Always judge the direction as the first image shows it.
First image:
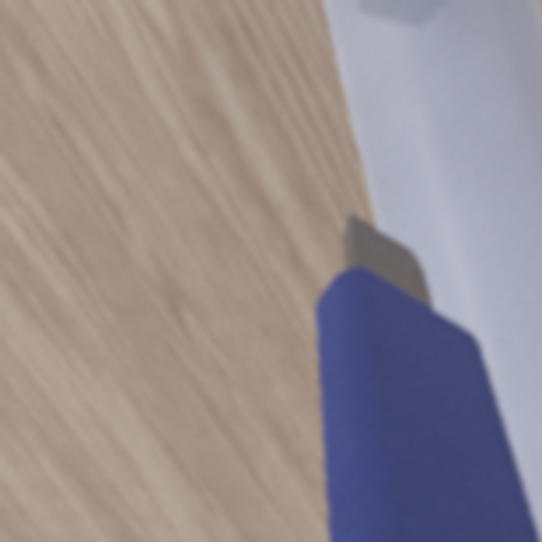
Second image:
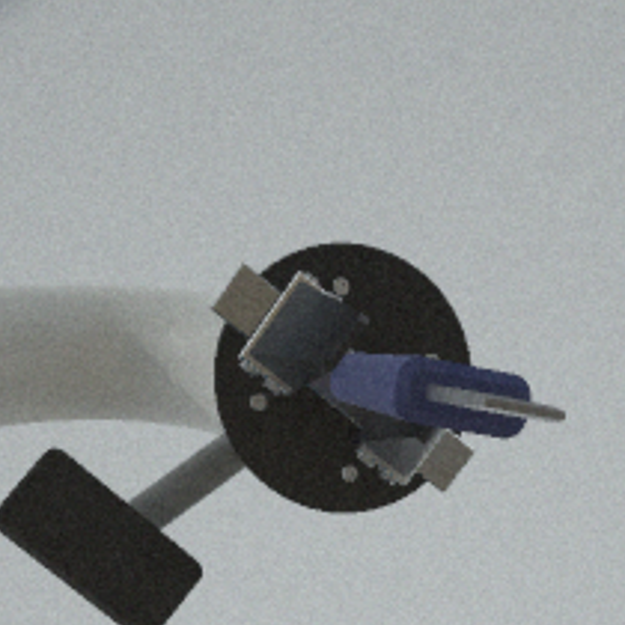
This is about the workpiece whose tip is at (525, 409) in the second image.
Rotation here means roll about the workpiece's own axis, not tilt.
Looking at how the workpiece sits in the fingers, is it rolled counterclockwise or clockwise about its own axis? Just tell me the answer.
clockwise

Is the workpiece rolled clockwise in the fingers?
yes
